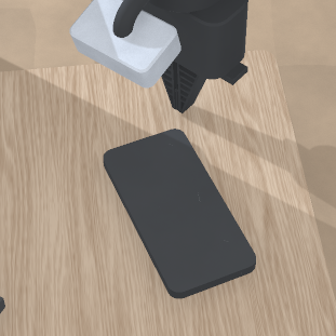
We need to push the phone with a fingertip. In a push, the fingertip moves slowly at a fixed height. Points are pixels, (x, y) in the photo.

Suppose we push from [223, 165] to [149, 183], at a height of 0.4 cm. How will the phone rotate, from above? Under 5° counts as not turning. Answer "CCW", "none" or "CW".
CCW
